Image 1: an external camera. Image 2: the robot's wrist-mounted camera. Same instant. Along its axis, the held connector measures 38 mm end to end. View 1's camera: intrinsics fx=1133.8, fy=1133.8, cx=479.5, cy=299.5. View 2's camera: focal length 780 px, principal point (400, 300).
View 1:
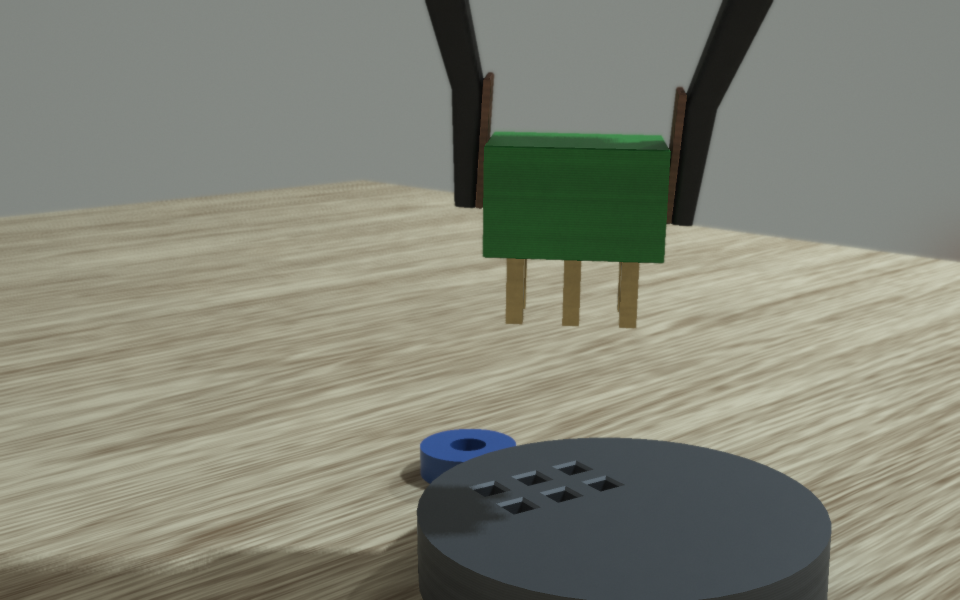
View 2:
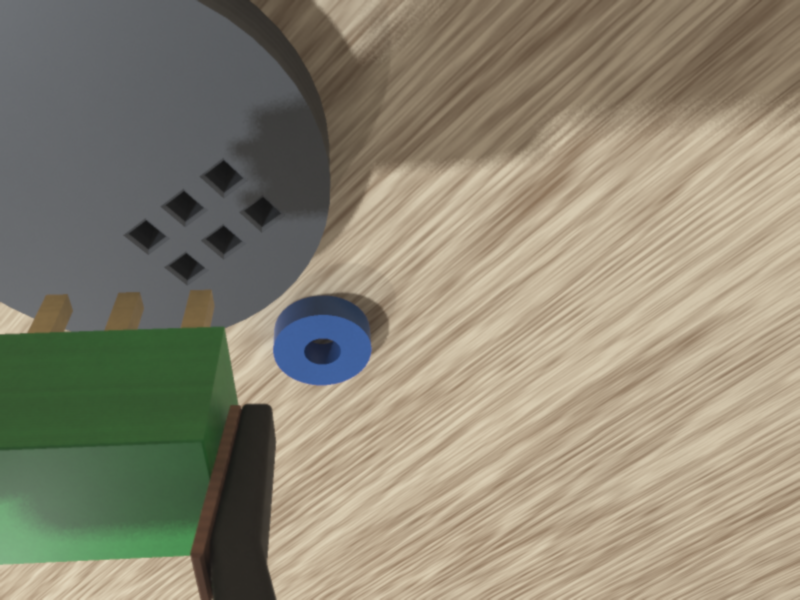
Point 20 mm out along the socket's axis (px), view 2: (194, 281)

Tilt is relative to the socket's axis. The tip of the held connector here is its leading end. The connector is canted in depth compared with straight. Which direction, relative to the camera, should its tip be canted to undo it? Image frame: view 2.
Toward the camera

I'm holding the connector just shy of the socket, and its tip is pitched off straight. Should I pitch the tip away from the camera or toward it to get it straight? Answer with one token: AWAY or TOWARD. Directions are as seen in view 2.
TOWARD

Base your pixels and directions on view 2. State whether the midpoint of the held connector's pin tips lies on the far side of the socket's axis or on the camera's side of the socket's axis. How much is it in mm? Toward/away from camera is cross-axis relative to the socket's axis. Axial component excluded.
6.4 mm to the camera's side

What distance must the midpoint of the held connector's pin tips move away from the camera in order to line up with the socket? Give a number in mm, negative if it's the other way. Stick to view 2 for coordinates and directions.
6.4

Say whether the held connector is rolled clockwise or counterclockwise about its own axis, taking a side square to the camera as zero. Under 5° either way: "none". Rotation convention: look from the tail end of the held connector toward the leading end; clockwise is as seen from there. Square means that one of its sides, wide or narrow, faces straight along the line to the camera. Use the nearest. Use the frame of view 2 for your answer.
Counterclockwise
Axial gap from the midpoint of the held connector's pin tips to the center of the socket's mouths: 43.1 mm
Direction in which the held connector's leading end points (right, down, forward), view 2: [-0.06, -0.62, 0.79]
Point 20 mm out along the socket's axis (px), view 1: (546, 404)
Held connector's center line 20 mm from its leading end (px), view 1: (574, 226)
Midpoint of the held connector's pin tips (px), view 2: (138, 327)
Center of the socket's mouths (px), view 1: (546, 485)

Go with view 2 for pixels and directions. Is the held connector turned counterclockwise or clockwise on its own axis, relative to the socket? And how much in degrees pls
37° clockwise

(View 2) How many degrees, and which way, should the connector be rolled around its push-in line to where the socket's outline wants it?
37° counterclockwise.
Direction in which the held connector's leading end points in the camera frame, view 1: [-0.01, 0.96, 0.26]
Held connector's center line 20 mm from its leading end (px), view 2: (111, 410)

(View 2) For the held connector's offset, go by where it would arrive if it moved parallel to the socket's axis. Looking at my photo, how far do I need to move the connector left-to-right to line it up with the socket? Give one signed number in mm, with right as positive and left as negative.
+8.1 mm

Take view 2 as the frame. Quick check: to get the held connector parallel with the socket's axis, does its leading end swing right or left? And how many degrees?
2° left

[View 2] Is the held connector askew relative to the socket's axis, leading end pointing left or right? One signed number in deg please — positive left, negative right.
-2
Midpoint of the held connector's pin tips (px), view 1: (570, 316)
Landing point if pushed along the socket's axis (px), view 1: (569, 501)
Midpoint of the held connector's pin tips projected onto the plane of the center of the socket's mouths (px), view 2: (172, 193)
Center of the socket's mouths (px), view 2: (204, 225)

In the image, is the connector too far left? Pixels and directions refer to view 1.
No

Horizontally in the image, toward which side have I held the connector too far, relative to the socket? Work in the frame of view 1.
The right.
